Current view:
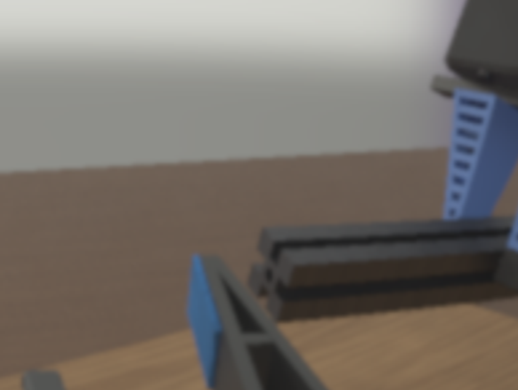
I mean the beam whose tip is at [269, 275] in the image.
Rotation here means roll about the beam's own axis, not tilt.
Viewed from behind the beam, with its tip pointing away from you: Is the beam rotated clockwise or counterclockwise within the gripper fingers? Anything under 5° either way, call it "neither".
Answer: Counterclockwise
